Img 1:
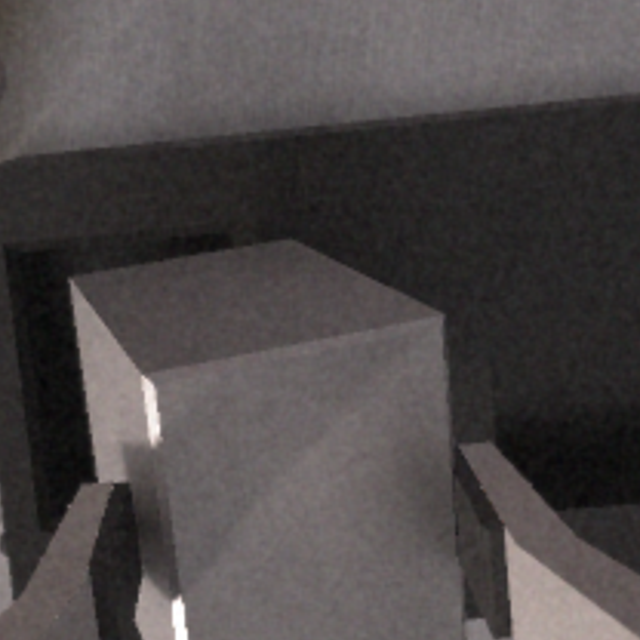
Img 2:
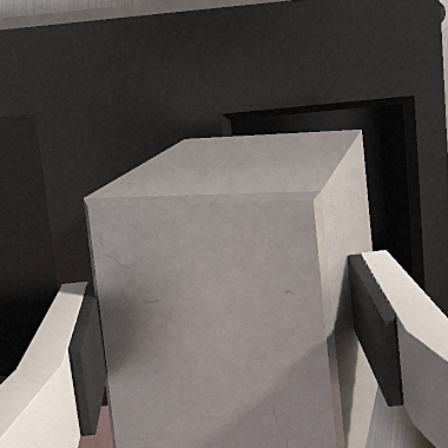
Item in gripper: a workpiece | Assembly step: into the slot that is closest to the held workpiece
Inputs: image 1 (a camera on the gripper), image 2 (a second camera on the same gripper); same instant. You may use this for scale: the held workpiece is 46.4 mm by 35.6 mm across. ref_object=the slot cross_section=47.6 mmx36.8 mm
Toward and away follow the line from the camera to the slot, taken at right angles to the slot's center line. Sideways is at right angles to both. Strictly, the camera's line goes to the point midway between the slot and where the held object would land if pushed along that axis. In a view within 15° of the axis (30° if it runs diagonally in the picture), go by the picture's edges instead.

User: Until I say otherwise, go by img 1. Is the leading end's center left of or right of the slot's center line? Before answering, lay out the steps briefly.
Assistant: Leading end at [198, 397], slot at [138, 380]
Gap along the axis ≈ 13.5 mm
Pushed straight in, it lands at [201, 375]
Its miss has a component of 59.8 px right
Scale that way ≈ 5.82 px/mm
Offset = 59.8 / 5.82 = 10.3 mm
Answer: right

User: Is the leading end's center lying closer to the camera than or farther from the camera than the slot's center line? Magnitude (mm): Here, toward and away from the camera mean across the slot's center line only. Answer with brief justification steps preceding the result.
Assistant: Img 1: leading end at [198, 397], slot at [138, 380]
Img 2: leading end at [282, 247], slot at [325, 221]
Let g be the gap along the axis, d the offset away from img 1's camera, and s the offset to the right in img 1
s ≈ 10.3 mm
In img 1 it looks -0.6 mm out along the axis: 0.28 g + 0.96 d - 0.09 s = -0.6
In img 2 it looks 1.0 mm out along the axis: 0.35 g - 0.71 d - 0.61 s = 1.0
Solving: g = 13.5 mm, d = -3.6 mm
Answer: 3.6 mm closer

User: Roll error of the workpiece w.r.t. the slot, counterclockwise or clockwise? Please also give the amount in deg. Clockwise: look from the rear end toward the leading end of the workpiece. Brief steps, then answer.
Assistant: Across its leading end, its midline runs from [94, 418] to [297, 376]
Matched to the slot, that would run from [94, 416] to [297, 378]
So it's rolled about 1° counterclockwise
Answer: 1° counterclockwise

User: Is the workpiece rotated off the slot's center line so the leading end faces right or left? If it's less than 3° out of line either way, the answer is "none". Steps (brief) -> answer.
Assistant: Leading end at [198, 397]
50 mm back along its center line: [312, 531]
If it were straight, that would be at [181, 519]
The difference has a component of 131.9 px right
At about 8.7 px/mm, that's 131.9 / 8.7 = 15.2 mm
Its rear end leans asin(15.2 / 50) = 18° that way, so its leading end points left
Answer: left
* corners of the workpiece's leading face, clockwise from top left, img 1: [75, 280], [283, 244], [309, 502], [113, 548]
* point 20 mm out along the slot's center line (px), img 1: [126, 414]
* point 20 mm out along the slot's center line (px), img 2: [342, 254]
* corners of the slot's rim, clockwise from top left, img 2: [230, 122], [405, 105], [417, 317], [250, 331]
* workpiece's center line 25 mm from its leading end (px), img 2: [254, 289]
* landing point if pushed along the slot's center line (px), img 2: [275, 225]

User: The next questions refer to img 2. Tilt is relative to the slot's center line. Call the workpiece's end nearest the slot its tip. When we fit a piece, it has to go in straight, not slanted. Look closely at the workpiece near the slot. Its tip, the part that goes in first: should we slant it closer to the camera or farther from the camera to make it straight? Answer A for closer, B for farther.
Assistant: A

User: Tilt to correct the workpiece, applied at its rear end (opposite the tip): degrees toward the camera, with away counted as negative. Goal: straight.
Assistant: -9°
